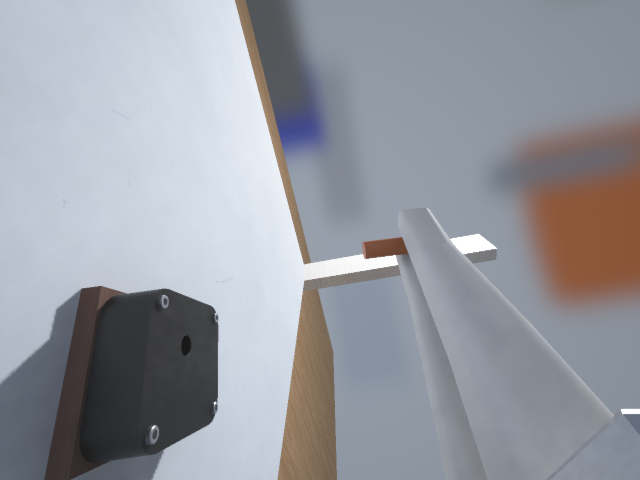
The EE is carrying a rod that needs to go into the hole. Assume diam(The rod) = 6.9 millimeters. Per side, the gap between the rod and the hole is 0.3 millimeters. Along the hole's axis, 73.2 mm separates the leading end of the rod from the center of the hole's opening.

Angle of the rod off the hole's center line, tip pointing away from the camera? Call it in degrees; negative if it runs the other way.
-1
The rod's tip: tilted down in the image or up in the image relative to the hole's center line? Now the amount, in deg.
0°
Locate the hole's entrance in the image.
(186, 345)
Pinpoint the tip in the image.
(363, 250)
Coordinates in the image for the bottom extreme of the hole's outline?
(187, 355)
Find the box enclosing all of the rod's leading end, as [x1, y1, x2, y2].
[362, 241, 365, 259]
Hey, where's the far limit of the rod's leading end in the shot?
(362, 251)
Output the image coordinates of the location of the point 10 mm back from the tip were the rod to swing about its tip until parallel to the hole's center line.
(389, 247)
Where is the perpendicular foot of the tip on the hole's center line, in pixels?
(373, 319)
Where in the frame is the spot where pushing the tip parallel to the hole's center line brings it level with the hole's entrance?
(177, 276)
